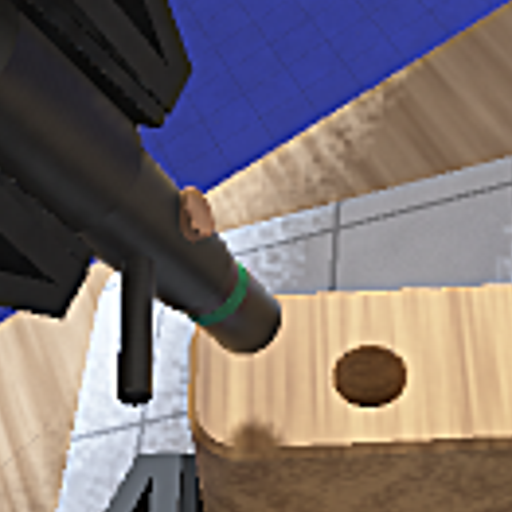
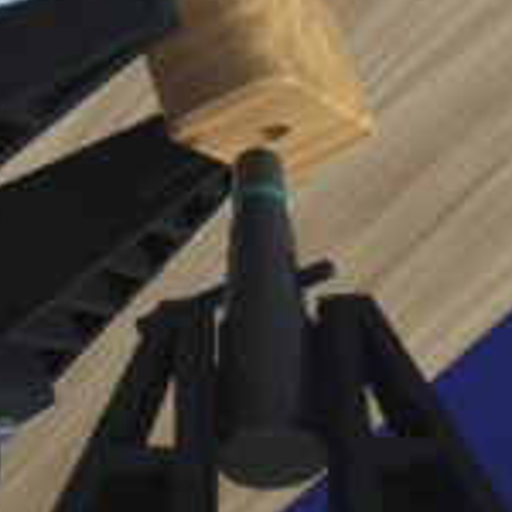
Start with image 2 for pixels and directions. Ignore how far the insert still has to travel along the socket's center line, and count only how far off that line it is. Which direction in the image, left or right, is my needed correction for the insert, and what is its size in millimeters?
Right, 1.6 mm
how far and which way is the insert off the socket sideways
1.6 mm left
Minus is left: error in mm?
-1.6 mm
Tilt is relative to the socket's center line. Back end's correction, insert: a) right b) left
a
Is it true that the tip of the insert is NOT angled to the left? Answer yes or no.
yes
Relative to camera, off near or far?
Near
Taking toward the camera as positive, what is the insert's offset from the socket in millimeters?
8.1 mm
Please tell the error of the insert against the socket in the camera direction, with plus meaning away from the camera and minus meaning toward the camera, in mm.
-8.1 mm
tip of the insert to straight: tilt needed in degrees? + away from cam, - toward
-25°
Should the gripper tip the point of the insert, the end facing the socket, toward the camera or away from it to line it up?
Toward the camera
